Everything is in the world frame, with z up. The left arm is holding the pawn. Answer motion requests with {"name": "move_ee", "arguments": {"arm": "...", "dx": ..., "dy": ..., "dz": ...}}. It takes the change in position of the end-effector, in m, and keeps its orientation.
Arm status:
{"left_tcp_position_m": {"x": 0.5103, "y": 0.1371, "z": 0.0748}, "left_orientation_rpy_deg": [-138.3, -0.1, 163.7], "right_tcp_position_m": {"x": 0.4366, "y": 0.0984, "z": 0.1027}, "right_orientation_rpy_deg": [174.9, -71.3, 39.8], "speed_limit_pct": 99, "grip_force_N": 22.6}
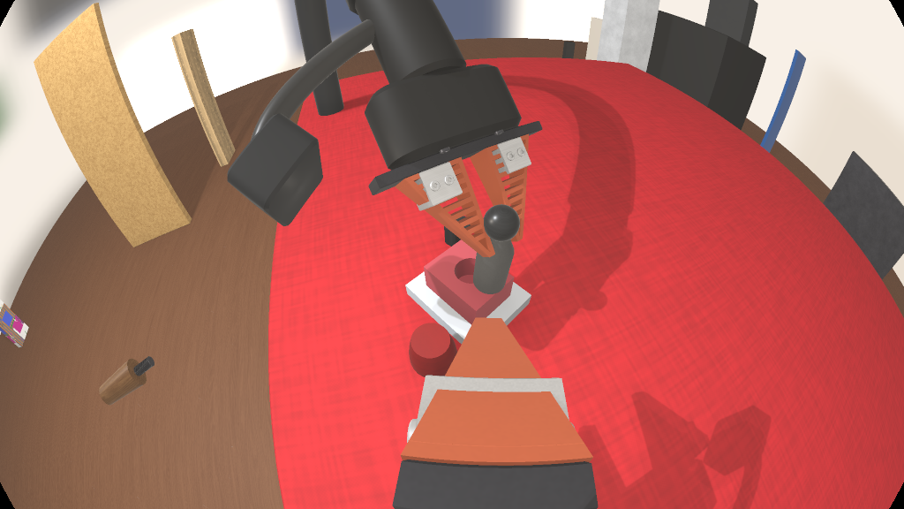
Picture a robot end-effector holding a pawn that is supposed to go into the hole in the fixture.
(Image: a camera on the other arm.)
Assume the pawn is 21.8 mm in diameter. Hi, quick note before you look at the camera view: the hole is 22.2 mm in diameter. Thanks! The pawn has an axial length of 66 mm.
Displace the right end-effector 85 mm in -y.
{"name": "move_ee", "arguments": {"arm": "right", "dx": 0.0000, "dy": -0.0850, "dz": 0.0000}}
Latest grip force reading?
22.6 N
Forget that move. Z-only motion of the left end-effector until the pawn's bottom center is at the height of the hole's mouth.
{"name": "move_ee", "arguments": {"arm": "left", "dx": 0.0000, "dy": 0.0000, "dz": -0.0011}}
